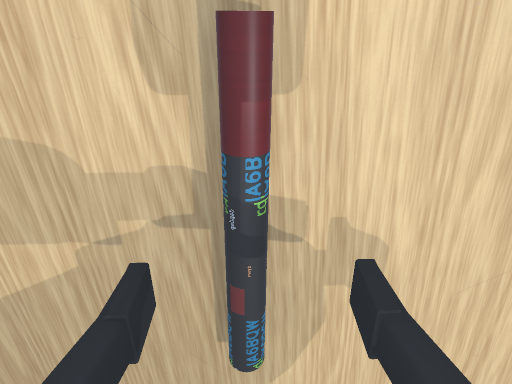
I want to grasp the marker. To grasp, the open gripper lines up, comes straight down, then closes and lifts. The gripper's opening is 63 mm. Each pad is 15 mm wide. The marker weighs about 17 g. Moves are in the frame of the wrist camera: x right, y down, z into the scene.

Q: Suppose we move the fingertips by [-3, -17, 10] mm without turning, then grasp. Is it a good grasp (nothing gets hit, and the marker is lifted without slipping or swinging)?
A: No

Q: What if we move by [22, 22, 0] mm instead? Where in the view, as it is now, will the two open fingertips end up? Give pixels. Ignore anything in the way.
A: [221, 354] and [419, 350]
